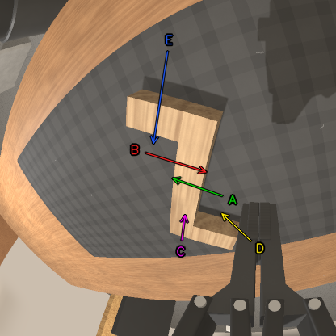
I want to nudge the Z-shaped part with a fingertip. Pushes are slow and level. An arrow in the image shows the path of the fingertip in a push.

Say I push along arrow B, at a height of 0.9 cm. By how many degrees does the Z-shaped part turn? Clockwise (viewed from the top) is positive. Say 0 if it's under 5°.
17
